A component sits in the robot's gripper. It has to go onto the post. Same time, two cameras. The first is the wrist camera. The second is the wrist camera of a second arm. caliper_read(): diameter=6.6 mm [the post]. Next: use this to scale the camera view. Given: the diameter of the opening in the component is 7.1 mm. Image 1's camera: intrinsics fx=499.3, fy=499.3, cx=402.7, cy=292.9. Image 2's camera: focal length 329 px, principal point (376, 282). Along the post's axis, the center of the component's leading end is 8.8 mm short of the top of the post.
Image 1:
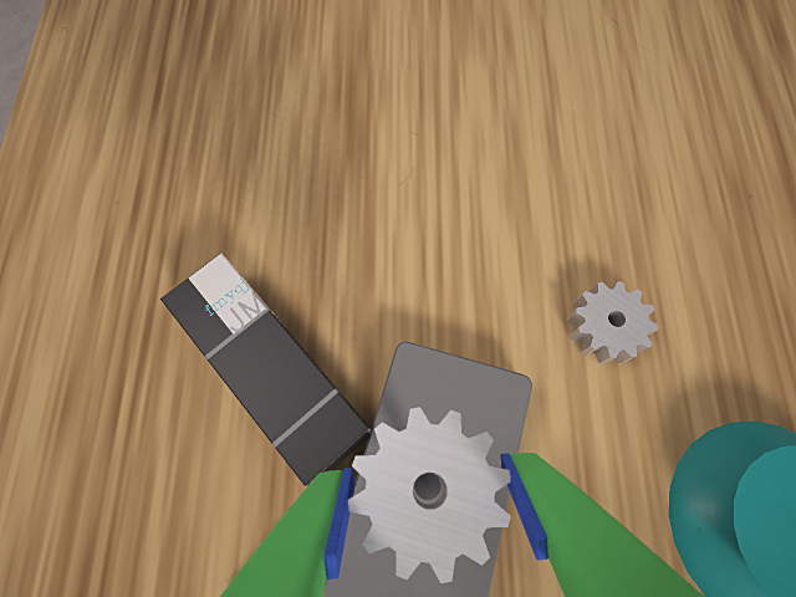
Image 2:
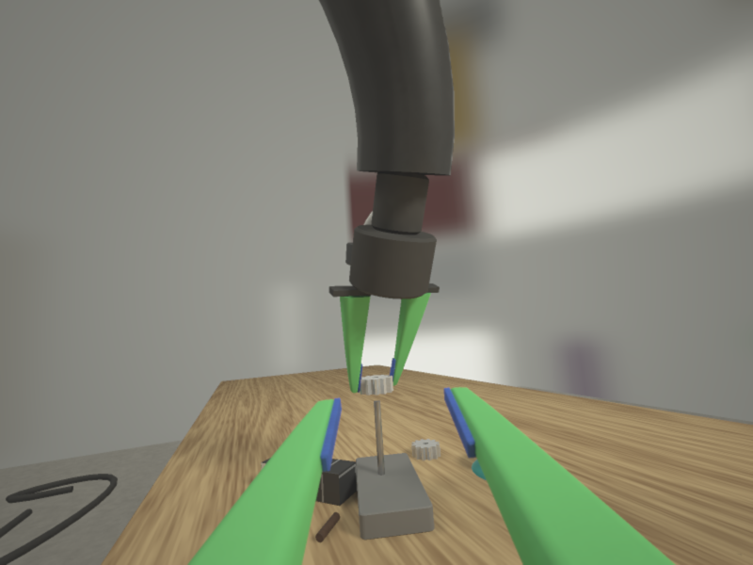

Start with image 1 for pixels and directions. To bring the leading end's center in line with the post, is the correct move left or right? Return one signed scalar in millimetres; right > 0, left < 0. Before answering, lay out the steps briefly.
Leading end at (427, 487), post at (427, 485)
Gap along the axis ≈ 8.8 mm
Pushed straight on, it lands at (426, 485)
Its miss has a component of 0.7 px left
Scale that way ≈ 4.04 px/mm
Offset = 0.7 / 4.04 = 0.2 mm
Final answer: 0.2
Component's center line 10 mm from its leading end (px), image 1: (429, 489)
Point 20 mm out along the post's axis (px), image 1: (430, 489)
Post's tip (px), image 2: (376, 401)
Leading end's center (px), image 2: (376, 391)
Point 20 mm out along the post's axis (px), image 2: (375, 379)
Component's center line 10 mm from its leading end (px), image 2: (375, 381)
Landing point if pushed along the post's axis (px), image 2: (376, 401)
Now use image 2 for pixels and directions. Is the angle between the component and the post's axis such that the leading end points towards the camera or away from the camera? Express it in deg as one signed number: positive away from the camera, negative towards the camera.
0
